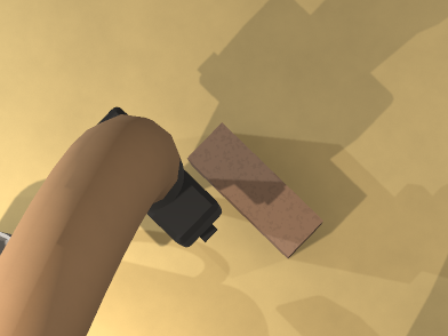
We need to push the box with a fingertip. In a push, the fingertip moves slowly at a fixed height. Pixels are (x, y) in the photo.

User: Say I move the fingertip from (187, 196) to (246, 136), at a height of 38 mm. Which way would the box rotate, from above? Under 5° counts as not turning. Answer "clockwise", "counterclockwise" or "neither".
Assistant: clockwise
